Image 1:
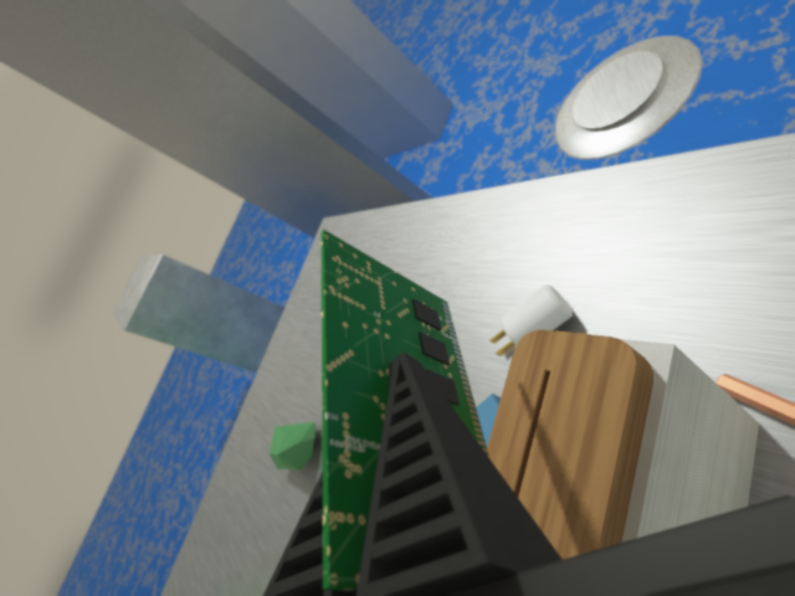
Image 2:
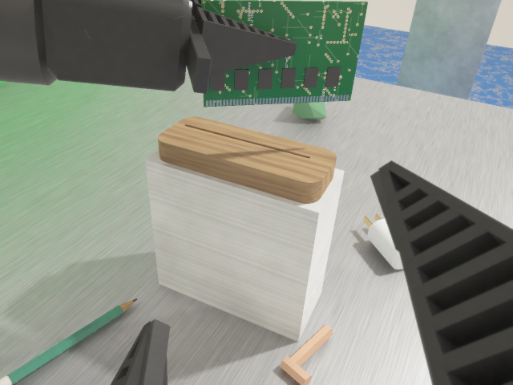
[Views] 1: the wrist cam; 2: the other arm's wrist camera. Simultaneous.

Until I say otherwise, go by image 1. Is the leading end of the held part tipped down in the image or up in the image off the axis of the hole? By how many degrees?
0.0°
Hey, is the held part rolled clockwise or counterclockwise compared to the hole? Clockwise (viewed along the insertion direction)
counterclockwise
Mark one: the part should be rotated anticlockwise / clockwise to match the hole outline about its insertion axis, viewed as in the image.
clockwise
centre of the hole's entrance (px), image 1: [514, 501]
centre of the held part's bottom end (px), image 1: [475, 413]
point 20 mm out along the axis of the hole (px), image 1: [477, 494]
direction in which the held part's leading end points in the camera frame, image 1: [0.72, 0.39, 0.57]
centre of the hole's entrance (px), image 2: [243, 140]
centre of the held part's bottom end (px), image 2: [279, 103]
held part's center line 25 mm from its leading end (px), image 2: [282, 62]
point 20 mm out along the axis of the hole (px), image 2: [244, 112]
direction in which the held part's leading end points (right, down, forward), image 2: [-0.05, 0.83, 0.56]
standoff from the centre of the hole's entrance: 30.7 mm
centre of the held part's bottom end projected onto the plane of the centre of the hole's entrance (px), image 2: [275, 148]
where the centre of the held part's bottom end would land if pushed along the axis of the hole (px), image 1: [529, 434]
